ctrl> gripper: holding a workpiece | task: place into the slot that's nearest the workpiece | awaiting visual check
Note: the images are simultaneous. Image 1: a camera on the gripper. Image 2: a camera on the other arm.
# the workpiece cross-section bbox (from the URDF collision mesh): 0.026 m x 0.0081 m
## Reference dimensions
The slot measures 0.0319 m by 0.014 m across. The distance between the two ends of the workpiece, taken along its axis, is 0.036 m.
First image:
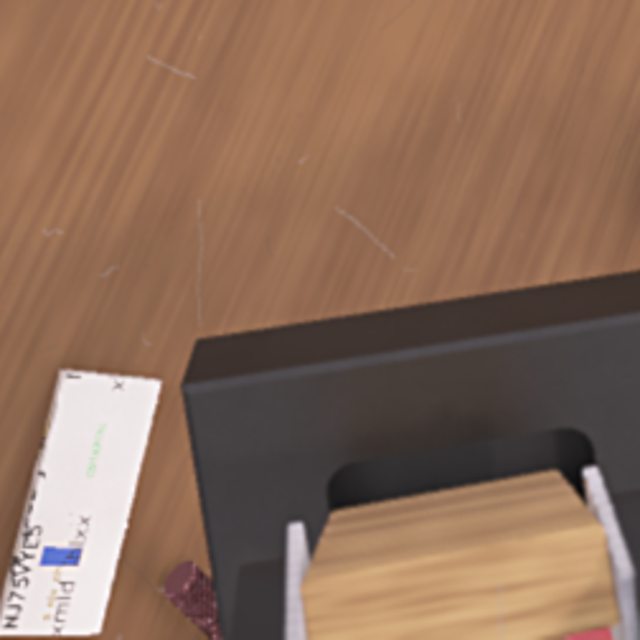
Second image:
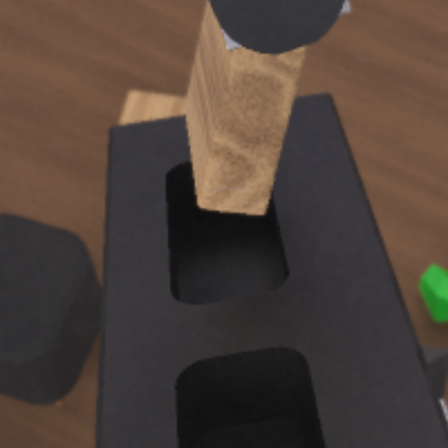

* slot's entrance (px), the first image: (465, 501)
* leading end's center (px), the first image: (450, 528)
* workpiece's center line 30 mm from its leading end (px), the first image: (458, 586)
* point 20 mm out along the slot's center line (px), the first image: (483, 595)
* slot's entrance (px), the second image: (222, 220)
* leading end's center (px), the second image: (221, 157)
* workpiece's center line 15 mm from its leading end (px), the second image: (246, 50)
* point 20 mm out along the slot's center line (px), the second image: (200, 81)
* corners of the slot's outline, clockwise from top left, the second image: (164, 165), (263, 149), (292, 288), (171, 309)
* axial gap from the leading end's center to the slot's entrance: 0.8 cm
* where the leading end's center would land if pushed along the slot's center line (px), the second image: (229, 209)
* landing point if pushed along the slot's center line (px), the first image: (445, 495)
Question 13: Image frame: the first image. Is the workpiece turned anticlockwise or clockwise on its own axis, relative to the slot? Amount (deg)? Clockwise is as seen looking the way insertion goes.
anticlockwise, 1.2°
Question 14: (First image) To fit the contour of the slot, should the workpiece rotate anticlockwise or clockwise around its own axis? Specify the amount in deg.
clockwise, 1.2°
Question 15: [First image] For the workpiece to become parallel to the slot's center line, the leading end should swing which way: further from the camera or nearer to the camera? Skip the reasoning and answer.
nearer
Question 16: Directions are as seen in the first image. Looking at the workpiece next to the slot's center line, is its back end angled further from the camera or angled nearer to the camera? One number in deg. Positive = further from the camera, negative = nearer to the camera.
-19.0
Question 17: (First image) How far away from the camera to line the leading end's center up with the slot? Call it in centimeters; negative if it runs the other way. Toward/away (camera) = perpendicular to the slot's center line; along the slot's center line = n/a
0.1
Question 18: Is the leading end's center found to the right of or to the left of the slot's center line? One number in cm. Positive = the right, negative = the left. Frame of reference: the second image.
0.1
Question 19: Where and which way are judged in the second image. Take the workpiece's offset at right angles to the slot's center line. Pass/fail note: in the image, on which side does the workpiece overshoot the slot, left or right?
Right
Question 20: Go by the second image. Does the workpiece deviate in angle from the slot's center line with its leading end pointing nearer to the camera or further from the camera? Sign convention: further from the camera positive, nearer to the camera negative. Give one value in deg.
-0.6
